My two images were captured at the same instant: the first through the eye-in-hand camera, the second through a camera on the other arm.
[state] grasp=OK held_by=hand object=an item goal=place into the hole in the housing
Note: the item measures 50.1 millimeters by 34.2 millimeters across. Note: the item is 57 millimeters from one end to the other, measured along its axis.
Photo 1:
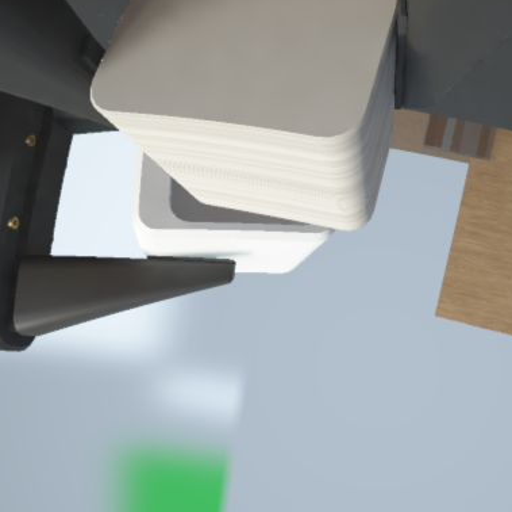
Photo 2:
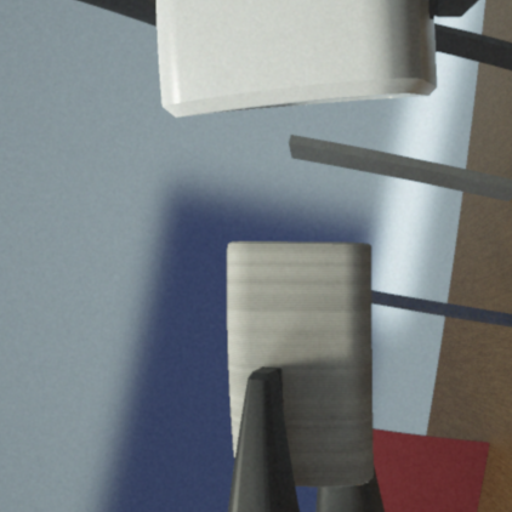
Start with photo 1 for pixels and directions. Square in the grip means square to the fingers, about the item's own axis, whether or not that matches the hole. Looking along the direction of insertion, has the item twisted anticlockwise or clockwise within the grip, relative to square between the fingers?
clockwise
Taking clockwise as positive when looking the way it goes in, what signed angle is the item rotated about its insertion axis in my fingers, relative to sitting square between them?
14.4°
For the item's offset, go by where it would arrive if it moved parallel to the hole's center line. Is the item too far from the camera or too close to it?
Too close to the camera, by 6.7 mm.
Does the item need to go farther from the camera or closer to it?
Farther from the camera, by 6.7 mm.
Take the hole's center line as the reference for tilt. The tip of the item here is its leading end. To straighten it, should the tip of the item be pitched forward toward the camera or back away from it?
The tip should be pitched forward toward the camera.
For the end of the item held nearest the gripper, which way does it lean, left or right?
left
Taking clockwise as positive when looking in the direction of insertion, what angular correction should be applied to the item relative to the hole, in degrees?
-14.4°
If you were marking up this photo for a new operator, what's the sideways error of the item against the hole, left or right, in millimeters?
Right, 9.4 mm
